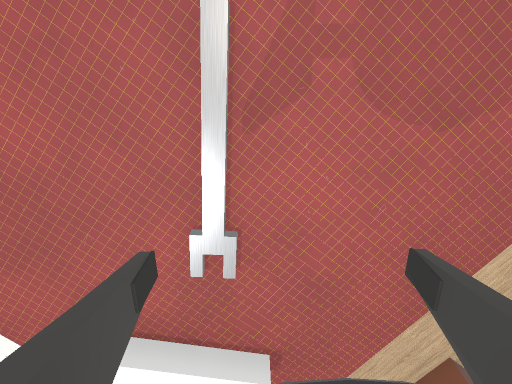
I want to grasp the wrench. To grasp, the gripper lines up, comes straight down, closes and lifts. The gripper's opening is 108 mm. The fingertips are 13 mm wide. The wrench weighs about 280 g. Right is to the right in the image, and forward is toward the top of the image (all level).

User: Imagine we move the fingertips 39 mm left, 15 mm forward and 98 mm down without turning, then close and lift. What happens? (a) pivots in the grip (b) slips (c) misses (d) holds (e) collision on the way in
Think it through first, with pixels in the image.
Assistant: Open fingertips: [142, 169] and [292, 167]
Their height above the table: 5 mm
Way in: clear.
The fingers overlap it by 5 mm from their tips.
Width at the pads: 16 mm
Once gripped, the pads press on it head-on.
Weight: about 280 g
Center of mass: [214, 169], 1 mm horizontally from the middle of where it's gripped
The pads can hold that.
Answer: d

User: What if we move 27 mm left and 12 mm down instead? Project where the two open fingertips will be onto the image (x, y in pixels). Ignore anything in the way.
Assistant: [107, 248] and [337, 246]

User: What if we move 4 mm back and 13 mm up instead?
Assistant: [146, 290] and [421, 287]

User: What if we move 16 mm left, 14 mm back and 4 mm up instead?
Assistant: [121, 297] and [369, 295]

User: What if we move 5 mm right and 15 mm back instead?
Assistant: [172, 292] and [413, 290]
